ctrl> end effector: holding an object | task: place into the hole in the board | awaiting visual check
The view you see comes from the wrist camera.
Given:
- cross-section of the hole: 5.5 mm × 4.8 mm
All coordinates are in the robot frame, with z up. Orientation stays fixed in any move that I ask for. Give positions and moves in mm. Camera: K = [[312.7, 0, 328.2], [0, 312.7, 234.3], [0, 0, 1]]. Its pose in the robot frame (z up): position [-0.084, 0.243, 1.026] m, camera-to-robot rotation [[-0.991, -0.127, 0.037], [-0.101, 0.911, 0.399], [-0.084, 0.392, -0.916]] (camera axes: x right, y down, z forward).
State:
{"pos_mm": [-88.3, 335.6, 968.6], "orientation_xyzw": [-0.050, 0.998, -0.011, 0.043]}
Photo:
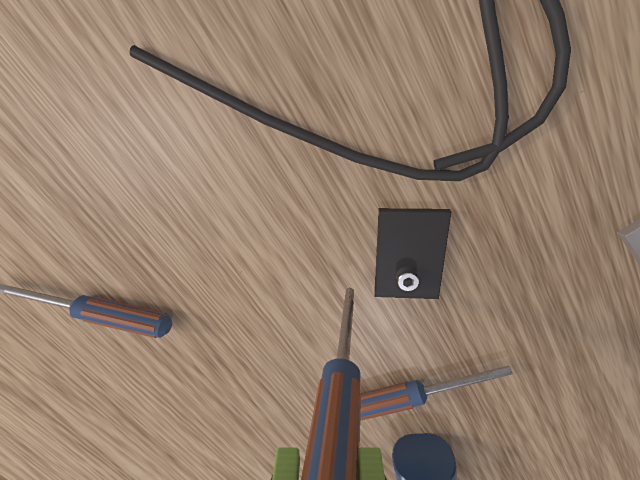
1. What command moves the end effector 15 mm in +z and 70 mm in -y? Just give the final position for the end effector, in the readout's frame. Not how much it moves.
[-88.3, 265.6, 983.6]
